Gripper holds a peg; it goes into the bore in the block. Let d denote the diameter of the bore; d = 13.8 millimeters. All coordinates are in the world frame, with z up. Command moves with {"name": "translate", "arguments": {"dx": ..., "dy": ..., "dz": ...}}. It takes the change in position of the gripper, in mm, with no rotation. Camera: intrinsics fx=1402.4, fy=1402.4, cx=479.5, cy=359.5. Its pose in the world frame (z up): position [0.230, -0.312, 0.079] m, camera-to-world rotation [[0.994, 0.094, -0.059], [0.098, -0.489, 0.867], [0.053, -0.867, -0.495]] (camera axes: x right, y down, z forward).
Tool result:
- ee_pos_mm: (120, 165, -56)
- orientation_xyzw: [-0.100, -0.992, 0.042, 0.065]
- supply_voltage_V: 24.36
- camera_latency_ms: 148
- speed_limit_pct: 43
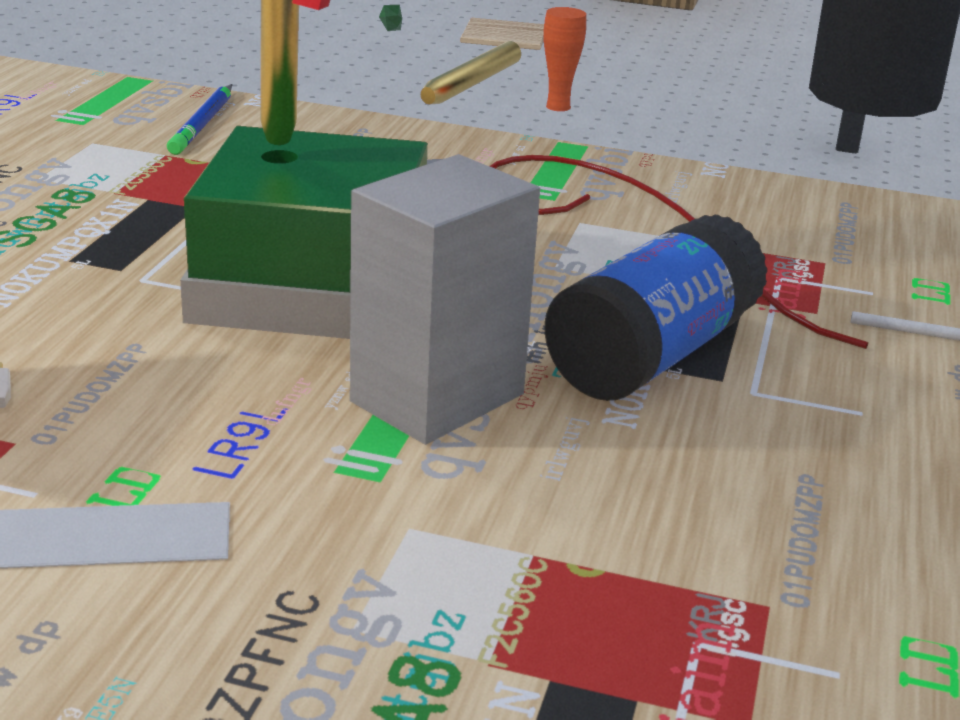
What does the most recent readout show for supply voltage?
24.36 V
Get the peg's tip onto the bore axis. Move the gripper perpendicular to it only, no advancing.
{"name": "translate", "arguments": {"dx": 0, "dy": 1, "dz": 0}}
